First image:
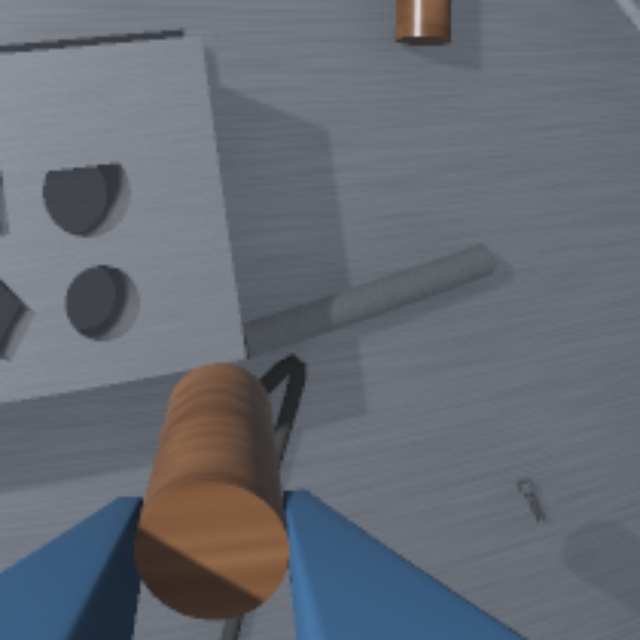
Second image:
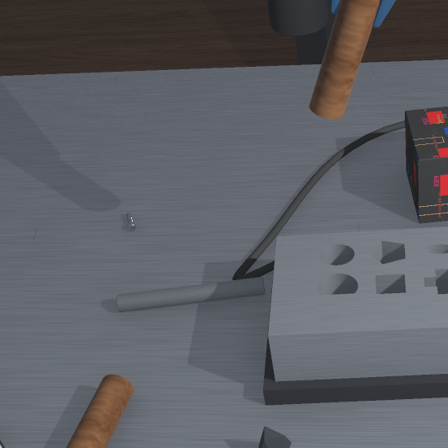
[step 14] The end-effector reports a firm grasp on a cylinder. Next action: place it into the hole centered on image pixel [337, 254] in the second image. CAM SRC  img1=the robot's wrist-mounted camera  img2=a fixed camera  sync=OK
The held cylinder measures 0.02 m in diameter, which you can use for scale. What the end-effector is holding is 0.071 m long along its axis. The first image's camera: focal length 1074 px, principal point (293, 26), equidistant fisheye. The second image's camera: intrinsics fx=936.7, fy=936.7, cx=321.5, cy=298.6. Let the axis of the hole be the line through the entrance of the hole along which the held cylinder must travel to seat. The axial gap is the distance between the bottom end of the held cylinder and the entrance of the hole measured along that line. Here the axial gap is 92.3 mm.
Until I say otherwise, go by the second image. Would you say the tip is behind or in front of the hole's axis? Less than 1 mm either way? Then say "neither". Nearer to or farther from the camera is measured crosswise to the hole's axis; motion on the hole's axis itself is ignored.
Behind
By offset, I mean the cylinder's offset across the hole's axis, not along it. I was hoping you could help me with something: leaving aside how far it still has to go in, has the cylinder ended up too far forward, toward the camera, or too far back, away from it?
back
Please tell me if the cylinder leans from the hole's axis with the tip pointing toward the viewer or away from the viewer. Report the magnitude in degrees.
0°
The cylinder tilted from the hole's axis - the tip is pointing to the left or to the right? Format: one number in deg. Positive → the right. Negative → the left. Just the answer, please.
-20
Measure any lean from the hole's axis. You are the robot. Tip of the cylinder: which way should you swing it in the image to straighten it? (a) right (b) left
a
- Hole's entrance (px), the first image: (102, 303)
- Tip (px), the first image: (219, 412)
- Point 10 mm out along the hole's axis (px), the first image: (111, 306)
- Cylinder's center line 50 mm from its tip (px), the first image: (214, 498)
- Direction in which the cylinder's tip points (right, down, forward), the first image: [-0.05, 0.10, 0.99]
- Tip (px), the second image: (326, 110)
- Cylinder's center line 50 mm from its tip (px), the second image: (352, 28)
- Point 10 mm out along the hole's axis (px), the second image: (336, 241)
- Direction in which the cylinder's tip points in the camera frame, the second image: [-0.27, 0.74, 0.61]
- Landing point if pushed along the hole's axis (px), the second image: (337, 241)
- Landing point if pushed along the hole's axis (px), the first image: (110, 351)
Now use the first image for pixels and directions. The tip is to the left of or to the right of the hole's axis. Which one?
Right
